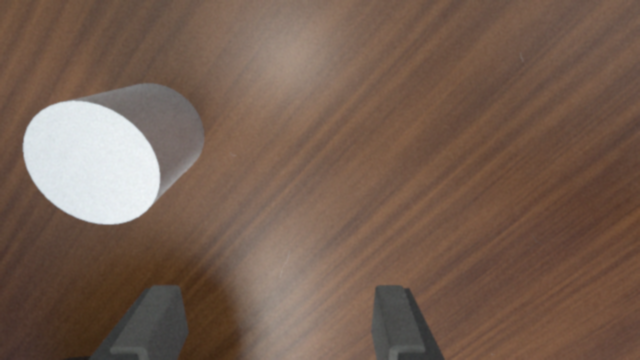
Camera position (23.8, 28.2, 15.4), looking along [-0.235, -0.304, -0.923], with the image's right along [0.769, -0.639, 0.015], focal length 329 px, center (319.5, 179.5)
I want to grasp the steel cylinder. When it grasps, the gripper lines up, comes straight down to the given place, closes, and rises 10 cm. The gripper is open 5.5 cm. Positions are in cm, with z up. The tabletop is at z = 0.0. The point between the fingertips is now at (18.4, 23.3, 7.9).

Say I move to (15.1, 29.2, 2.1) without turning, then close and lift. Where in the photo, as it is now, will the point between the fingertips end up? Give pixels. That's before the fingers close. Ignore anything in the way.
(141, 166)

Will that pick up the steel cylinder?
Yes

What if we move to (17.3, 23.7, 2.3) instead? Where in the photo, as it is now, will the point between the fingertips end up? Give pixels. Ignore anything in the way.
(266, 224)

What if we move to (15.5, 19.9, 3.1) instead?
(291, 306)

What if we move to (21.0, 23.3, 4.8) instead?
(340, 210)

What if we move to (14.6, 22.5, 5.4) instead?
(229, 322)
